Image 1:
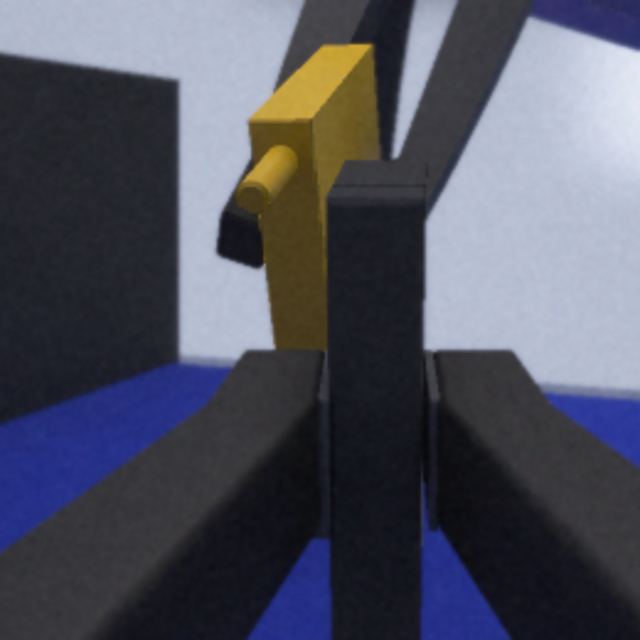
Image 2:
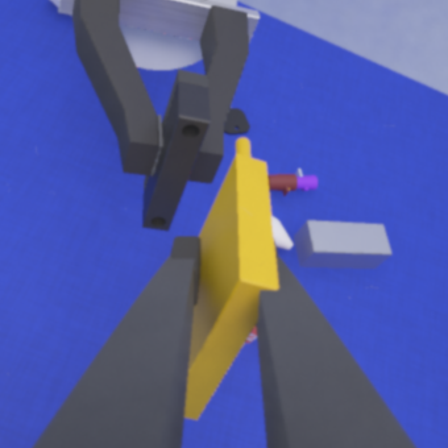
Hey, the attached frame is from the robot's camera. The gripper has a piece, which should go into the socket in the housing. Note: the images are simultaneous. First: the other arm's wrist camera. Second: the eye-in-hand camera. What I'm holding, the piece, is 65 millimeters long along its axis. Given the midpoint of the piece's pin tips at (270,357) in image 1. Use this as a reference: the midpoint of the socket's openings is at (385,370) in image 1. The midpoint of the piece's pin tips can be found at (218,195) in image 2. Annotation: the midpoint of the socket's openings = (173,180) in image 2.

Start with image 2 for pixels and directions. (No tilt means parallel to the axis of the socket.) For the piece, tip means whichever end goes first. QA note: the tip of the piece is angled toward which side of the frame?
Right
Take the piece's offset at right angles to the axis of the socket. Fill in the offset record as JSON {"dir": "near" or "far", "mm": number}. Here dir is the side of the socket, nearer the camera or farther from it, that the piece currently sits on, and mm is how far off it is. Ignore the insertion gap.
{"dir": "far", "mm": 4.4}
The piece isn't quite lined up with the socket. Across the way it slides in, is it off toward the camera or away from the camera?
away
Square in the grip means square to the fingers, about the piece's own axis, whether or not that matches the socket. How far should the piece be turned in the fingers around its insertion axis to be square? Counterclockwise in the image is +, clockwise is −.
20°
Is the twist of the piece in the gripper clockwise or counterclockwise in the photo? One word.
clockwise
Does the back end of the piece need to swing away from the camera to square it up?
Yes
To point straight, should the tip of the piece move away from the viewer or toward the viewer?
toward
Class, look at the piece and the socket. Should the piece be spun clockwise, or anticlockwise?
anticlockwise
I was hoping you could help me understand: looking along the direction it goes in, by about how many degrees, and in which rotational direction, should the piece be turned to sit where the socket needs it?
3° counterclockwise
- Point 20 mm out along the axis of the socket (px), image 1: (392,322)
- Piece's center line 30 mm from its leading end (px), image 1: (319,266)
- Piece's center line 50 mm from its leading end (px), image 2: (216,310)
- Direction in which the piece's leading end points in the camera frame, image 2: [0.00, -0.62, 0.79]
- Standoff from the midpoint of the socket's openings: 3.7 mm
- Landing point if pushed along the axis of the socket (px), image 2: (217,187)
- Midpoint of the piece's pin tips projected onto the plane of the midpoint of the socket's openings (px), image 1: (266,367)
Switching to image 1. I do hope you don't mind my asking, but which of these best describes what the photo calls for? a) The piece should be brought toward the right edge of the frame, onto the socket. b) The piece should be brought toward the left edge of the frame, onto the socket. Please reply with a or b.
a
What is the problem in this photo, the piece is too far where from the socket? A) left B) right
A
